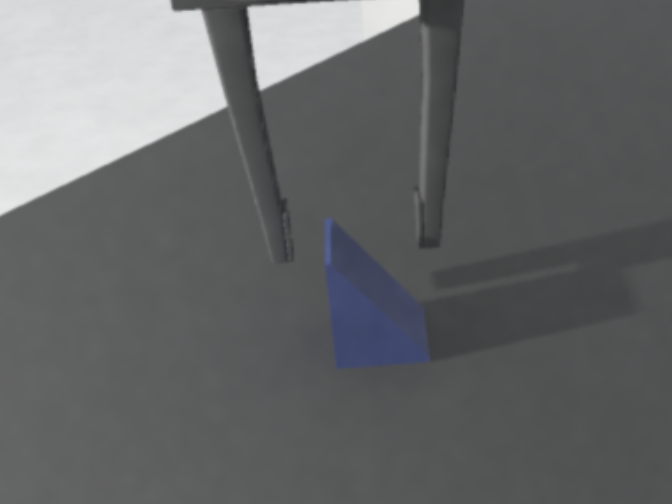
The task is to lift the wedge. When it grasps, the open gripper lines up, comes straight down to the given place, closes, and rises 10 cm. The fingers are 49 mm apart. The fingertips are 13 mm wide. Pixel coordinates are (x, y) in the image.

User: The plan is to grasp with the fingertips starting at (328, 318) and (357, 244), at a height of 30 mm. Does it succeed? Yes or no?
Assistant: Yes
